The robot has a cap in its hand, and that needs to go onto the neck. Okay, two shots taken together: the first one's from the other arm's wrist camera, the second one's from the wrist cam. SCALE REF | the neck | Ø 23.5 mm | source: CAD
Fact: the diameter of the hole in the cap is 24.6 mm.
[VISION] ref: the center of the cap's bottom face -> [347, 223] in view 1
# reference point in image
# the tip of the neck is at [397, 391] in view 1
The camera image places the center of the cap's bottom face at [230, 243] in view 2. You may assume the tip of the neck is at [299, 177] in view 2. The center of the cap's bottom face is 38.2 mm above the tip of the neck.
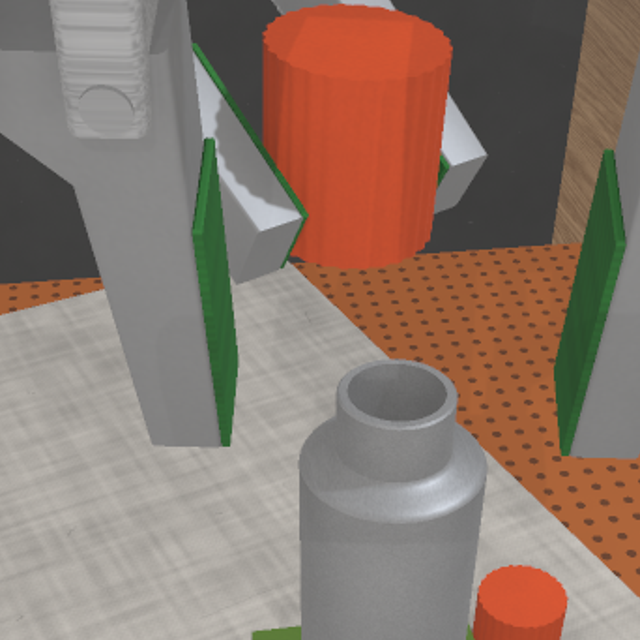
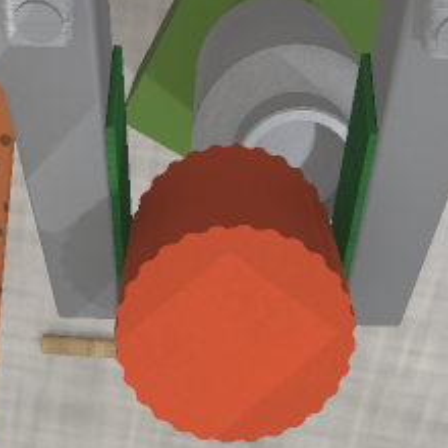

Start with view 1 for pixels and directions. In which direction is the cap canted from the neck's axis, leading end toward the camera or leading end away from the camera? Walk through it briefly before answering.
If it were straight, the cap would be seen about 63° from end-on
It's seen about 61° from end-on
Its rear end leans 63 - 61 = 2° toward the camera, so its leading end points away from the camera
So: Away
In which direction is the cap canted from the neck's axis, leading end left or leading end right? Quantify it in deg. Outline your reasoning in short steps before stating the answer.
Leading end at [347, 223]
20 mm back along its center line: [354, 105]
If it were straight, that would be at [349, 103]
The difference has a component of 4.8 px right
At about 6.48 px/mm, that's 4.8 / 6.48 = 0.7 mm
Its rear end leans asin(0.7 / 20) = 2° that way, so its leading end points left
So: 2° left
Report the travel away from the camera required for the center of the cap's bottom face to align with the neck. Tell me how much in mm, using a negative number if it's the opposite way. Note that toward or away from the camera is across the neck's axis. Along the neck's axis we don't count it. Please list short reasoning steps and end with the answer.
View 1: leading end at [347, 223], neck at [397, 391]
View 2: leading end at [230, 243], neck at [299, 177]
Let g be the gap along the axis, d the offset away from view 1's camera, and s the offset to the right in view 1
s ≈ -10.1 mm
In view 1 it looks 27.0 mm out along the axis: 0.82 g + 0.57 d + 0.02 s = 27.0
In view 2 it looks -11.6 mm across the axis (right is positive): 0.86 d + 0.52 s = -11.6
Solving: g = 38.3 mm, d = -7.4 mm
So: 7.4
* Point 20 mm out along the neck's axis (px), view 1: [402, 299]
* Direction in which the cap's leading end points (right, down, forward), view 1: [-0.07, 0.69, 0.72]
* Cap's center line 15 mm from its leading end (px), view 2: [232, 288]
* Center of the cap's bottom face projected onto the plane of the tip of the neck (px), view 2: [227, 170]
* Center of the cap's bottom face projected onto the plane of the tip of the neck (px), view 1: [343, 412]
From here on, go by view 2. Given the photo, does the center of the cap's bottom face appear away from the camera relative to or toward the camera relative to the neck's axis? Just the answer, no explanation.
Toward
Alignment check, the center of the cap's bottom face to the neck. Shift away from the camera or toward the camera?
Away
